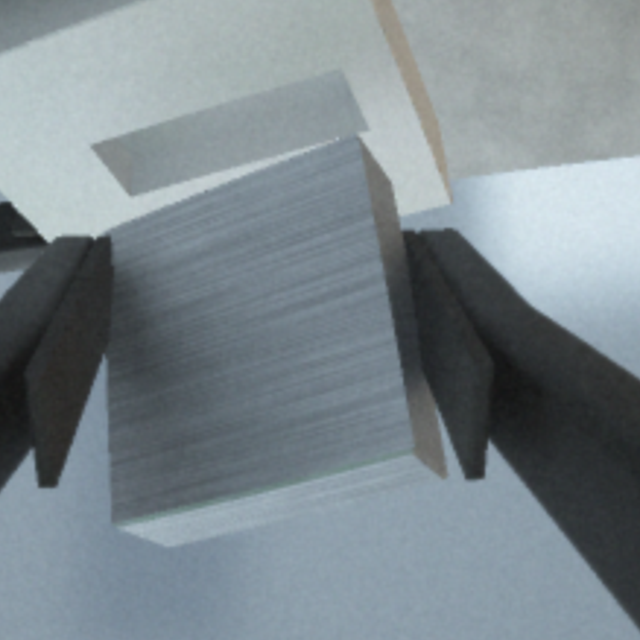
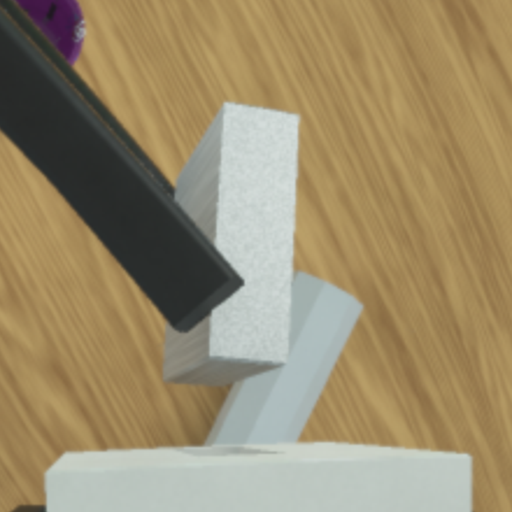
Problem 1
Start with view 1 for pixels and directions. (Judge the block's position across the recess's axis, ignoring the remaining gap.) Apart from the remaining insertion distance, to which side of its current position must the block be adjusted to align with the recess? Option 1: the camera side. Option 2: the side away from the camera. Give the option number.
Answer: 2
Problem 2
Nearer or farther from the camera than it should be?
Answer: nearer
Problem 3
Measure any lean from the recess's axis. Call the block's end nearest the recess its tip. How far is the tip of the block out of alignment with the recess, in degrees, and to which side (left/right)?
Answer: 5 degrees, left
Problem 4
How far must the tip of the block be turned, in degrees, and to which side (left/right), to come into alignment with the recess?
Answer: 5 degrees, right
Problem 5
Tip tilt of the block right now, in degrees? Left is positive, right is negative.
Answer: +5°
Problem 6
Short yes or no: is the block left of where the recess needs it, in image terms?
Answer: No
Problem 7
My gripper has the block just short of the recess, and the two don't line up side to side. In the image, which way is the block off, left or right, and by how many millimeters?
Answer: Right, 2.1 mm
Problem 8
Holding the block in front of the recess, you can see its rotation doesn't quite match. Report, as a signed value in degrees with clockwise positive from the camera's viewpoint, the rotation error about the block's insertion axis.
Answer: -5 degrees
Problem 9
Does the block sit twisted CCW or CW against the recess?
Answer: It sits twisted 5° CCW.
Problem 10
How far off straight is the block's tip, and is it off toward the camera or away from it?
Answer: 4°, toward the camera
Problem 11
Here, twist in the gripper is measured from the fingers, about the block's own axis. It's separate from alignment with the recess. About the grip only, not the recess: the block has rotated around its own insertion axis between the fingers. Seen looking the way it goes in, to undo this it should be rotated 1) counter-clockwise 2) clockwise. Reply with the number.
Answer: 2
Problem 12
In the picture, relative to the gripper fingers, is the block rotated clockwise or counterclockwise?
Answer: It's rotated counterclockwise.
